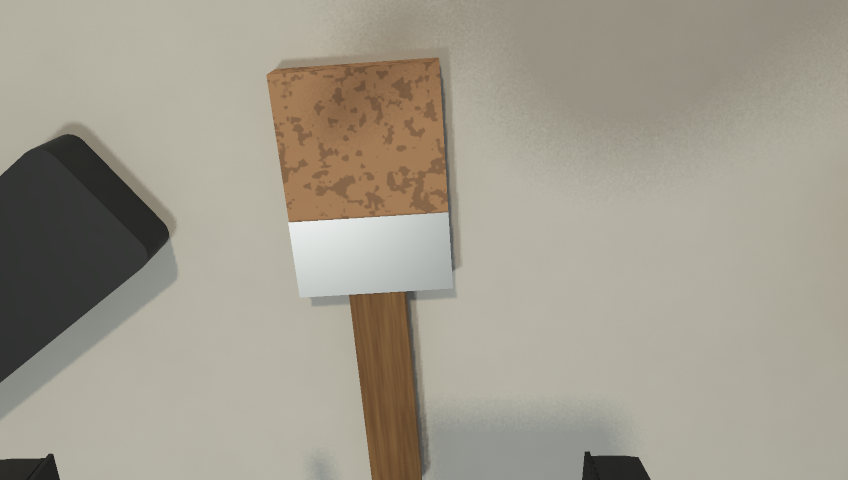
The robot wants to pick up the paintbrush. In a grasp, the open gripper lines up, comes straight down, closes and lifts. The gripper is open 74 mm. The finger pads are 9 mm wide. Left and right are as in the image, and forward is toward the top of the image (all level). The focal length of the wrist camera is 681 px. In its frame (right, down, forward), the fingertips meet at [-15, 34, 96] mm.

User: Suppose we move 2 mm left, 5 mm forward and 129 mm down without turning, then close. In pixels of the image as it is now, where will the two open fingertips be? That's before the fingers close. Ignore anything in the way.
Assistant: [256, 181] and [491, 179]

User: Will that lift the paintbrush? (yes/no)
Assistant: yes

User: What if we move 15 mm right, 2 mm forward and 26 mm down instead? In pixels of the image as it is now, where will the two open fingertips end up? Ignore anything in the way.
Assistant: [215, 368] and [636, 366]
